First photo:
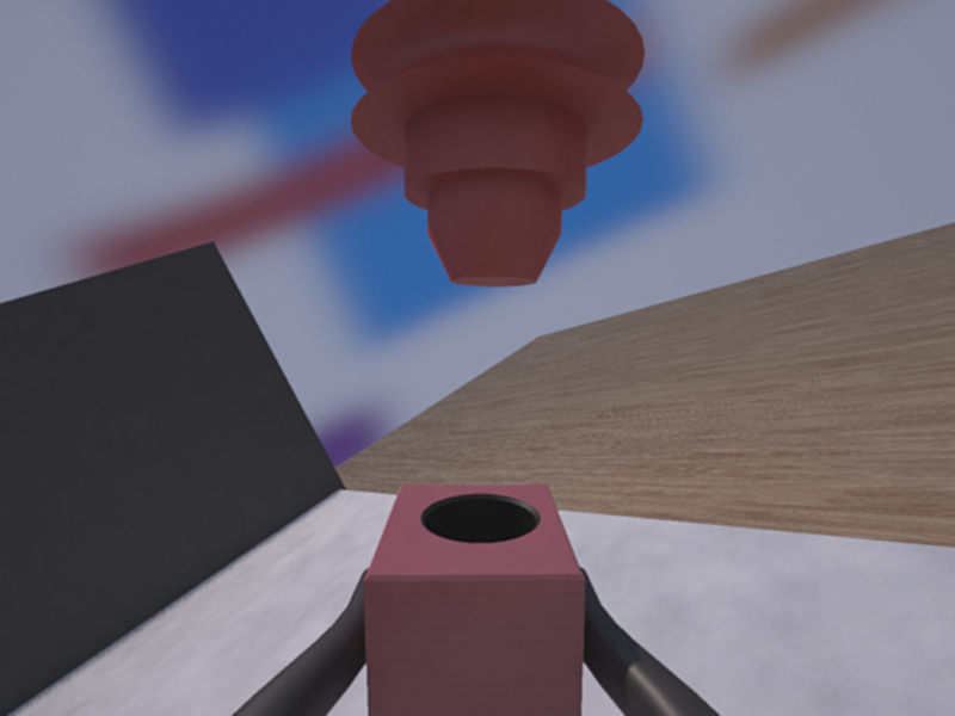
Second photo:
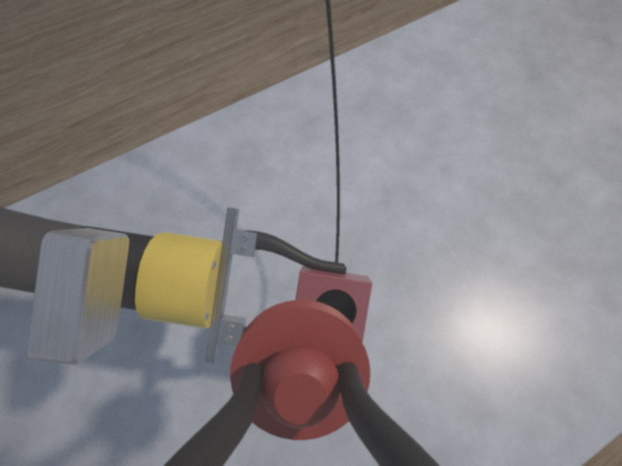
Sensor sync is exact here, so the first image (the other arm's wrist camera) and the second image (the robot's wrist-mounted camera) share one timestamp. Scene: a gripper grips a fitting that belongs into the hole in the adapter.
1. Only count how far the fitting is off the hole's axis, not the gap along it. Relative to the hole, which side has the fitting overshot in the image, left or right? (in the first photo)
Right
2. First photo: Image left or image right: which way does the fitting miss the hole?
Image right
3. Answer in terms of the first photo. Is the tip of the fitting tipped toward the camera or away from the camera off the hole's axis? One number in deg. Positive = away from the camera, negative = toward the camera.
-5.4
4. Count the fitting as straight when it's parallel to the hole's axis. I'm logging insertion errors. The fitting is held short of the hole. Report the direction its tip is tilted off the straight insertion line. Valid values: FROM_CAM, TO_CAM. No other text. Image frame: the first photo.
TO_CAM
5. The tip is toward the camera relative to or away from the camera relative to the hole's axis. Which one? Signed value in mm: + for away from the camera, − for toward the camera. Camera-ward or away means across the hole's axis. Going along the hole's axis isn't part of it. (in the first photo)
-18
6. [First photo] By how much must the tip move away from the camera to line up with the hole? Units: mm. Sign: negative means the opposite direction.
+18
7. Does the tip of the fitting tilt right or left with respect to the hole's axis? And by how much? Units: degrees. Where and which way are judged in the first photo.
left, 0.7°
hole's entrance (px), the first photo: (480, 515)
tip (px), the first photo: (493, 282)
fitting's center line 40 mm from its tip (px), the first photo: (496, 71)
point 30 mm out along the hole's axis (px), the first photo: (480, 391)
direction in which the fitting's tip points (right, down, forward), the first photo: [-0.01, 1.00, 0.03]
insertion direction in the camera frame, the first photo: [0.00, 0.99, 0.12]
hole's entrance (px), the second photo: (335, 310)
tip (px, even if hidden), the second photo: (300, 337)
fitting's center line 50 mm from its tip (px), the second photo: (300, 389)
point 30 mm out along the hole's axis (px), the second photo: (335, 324)
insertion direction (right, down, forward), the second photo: [0.06, -0.04, 1.00]
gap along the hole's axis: 55 mm
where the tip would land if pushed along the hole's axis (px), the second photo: (308, 309)
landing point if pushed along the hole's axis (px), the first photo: (493, 551)
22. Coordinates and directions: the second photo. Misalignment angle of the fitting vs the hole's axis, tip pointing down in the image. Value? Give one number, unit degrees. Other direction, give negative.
-1.6
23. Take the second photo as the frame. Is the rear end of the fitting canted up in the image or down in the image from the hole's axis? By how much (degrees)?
down, 1.6°
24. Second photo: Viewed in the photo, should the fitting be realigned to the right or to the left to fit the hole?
Right
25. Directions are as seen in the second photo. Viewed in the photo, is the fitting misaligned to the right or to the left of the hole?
Left
